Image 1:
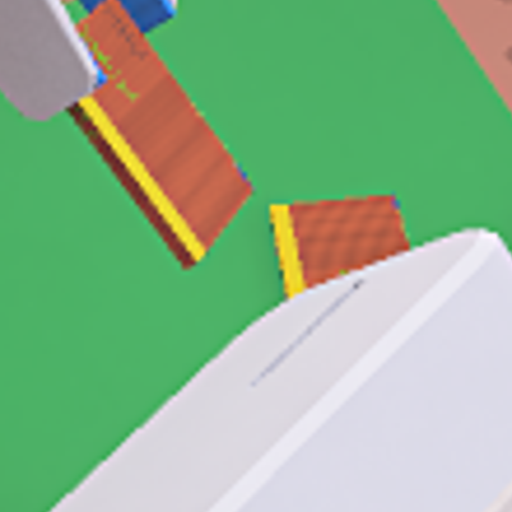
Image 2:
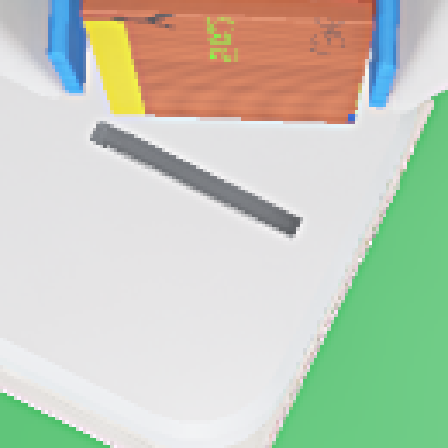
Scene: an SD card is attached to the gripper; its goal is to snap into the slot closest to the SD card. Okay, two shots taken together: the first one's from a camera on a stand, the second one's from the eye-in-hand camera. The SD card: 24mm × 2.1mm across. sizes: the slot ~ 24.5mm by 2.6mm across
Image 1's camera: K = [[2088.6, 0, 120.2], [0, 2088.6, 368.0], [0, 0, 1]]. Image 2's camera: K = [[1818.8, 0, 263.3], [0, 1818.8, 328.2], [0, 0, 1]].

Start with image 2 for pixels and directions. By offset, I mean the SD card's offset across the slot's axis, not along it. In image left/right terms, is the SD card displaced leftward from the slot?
No
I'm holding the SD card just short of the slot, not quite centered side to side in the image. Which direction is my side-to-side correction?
Leftward.
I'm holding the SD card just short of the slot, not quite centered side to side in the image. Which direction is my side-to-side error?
Rightward.
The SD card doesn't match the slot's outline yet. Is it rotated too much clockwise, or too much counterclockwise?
It's rotated too much counterclockwise.
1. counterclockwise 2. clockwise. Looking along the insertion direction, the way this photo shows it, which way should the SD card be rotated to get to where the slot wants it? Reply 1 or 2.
2
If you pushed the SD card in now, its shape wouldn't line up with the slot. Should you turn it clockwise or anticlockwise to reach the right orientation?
Turn it clockwise.
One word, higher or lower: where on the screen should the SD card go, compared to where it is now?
lower
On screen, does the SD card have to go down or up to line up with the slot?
Down
